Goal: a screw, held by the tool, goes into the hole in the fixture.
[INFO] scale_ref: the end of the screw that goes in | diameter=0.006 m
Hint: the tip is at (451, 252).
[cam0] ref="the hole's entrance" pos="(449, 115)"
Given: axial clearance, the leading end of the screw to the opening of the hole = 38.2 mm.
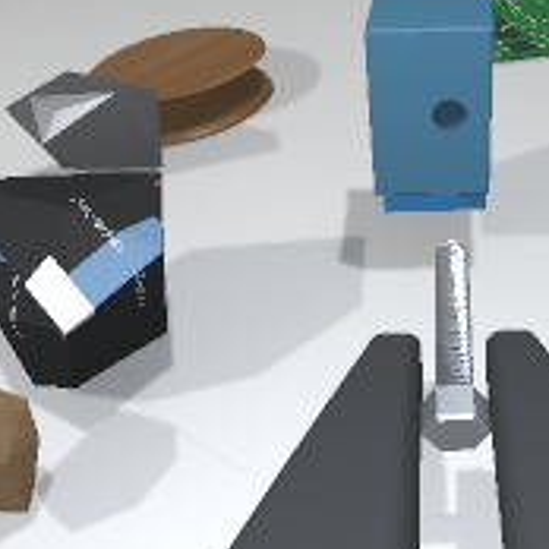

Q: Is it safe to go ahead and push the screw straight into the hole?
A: Not yet. Swing the screw's back end 7° closer to the camera, pivoting on its tip. Shift the screw 8 mm closer to the camera. Then guide it straight in.
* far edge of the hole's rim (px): (449, 130)
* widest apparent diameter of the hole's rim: 35 px
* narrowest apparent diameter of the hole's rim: 30 px
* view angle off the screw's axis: 44°
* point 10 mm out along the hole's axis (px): (450, 137)
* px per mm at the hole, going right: 4.8
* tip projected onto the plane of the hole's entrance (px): (449, 147)
